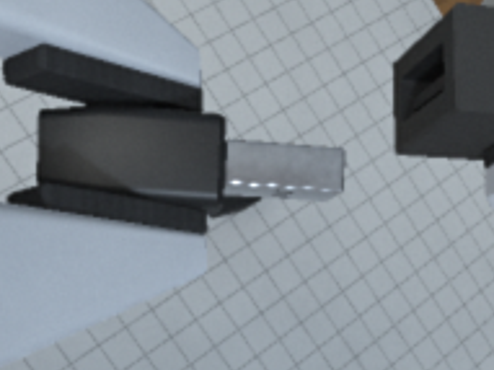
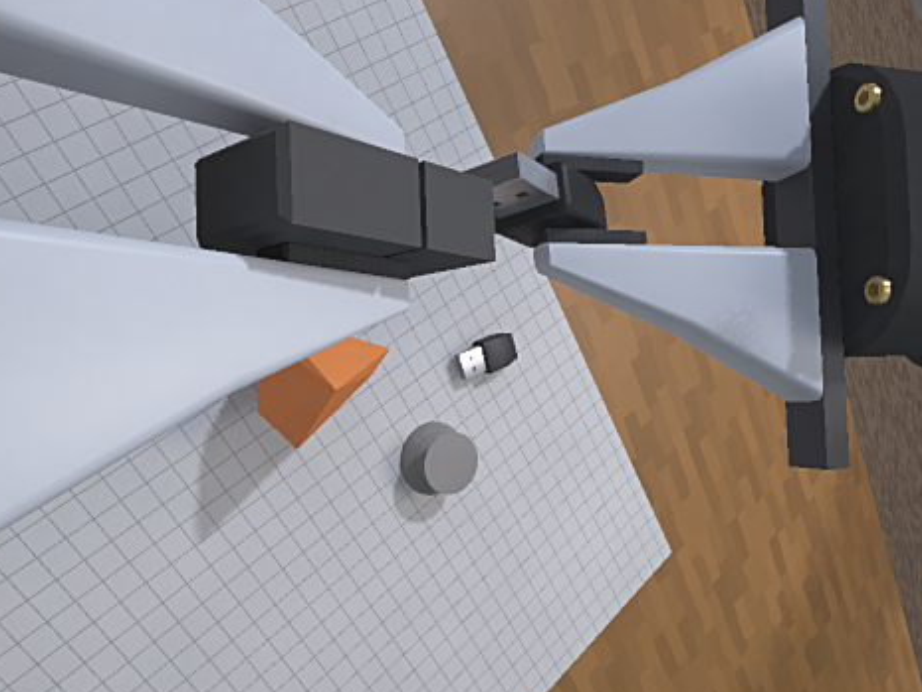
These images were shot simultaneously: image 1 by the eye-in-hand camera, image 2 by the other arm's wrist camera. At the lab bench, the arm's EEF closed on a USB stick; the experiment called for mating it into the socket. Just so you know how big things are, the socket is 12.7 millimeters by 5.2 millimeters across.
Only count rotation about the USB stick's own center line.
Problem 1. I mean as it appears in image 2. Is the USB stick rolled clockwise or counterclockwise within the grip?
Counterclockwise
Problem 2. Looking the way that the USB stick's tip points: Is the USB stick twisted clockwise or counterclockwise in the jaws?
Clockwise
